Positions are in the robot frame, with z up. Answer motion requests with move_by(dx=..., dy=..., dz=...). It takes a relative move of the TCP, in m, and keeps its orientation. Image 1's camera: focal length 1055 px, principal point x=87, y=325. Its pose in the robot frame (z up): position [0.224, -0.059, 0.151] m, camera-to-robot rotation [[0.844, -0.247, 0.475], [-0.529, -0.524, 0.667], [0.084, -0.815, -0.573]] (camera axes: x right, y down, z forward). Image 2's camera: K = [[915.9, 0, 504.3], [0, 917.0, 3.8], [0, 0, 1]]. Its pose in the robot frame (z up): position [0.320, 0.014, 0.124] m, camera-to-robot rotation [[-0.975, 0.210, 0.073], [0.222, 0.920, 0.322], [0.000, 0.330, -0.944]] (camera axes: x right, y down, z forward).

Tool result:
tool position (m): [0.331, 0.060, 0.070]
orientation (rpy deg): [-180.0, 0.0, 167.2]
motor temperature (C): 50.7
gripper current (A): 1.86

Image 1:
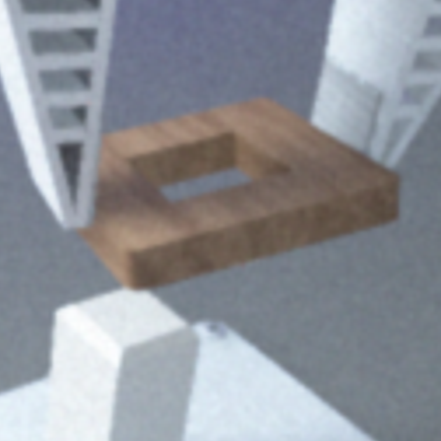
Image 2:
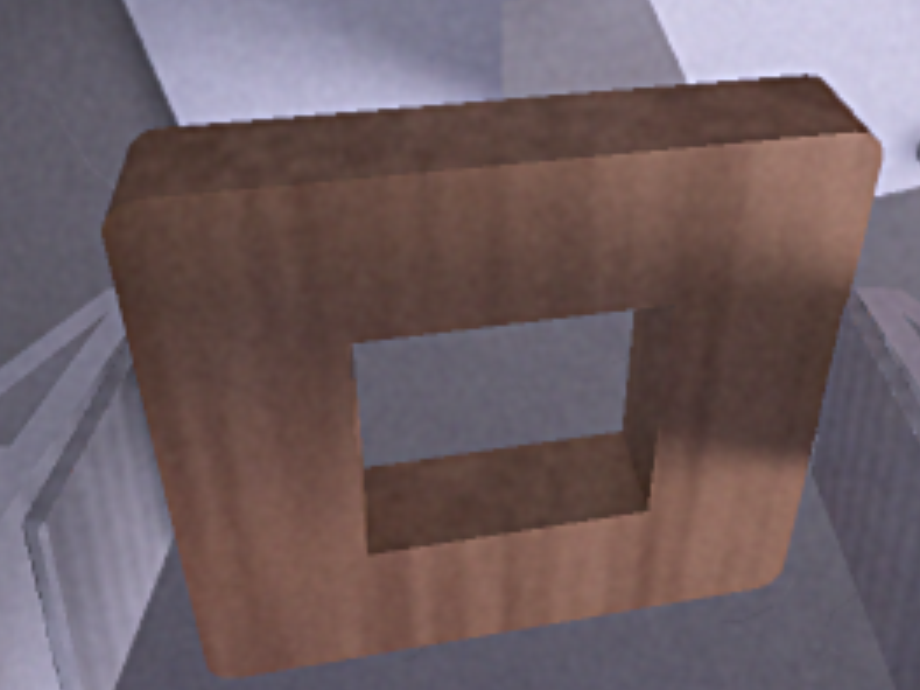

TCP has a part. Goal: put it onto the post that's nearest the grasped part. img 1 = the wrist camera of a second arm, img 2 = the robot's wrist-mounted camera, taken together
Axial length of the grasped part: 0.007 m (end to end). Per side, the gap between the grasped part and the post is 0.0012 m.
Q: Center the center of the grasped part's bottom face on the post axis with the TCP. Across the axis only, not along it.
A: move_by(dx=-0.011, dy=0.003, dz=0.000)
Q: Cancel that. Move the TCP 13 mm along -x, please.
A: move_by(dx=-0.013, dy=0.000, dz=0.000)
